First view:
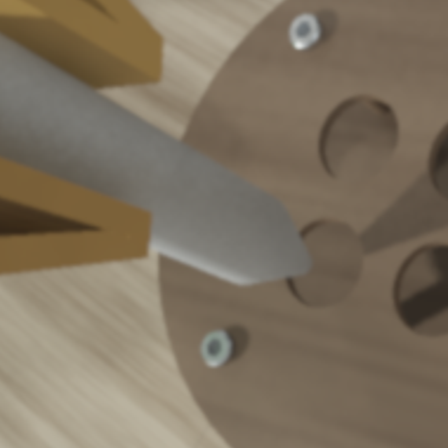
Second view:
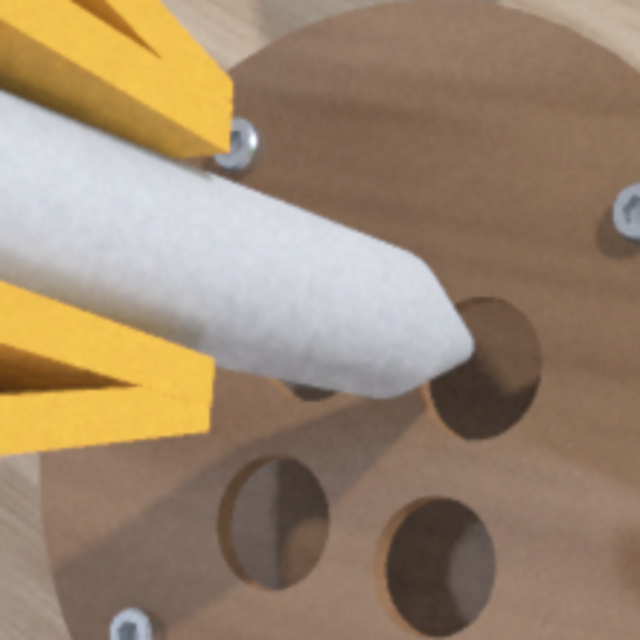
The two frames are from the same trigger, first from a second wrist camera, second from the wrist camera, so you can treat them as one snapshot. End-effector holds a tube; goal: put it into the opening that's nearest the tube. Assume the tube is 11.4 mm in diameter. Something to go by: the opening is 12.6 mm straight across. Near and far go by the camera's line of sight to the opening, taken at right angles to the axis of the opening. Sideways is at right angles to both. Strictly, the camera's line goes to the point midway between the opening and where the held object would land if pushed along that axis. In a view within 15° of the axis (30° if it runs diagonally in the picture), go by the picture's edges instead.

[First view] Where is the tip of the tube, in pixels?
[303, 263]

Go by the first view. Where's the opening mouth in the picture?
[323, 262]

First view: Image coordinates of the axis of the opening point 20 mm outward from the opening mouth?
[222, 219]

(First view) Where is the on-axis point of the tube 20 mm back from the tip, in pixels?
[192, 209]

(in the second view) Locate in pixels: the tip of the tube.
[458, 345]

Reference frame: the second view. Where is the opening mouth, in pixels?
[477, 368]

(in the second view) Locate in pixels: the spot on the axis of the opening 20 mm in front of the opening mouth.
[320, 310]

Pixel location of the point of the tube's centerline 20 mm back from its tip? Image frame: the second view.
[292, 296]

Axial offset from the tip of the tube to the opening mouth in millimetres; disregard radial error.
3.8 mm

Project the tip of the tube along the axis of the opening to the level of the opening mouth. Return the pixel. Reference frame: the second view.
[483, 355]

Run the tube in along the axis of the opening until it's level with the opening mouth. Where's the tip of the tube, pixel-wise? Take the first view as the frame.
[319, 270]

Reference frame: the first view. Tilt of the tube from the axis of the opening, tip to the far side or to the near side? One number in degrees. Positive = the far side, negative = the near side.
-2

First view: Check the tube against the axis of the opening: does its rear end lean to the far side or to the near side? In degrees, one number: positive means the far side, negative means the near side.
2

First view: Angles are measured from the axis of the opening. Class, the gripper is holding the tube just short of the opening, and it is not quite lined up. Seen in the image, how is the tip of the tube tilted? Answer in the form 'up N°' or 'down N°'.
down 3°

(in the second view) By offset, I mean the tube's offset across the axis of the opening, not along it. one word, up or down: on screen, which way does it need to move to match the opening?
down

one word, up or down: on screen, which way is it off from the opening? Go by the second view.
up
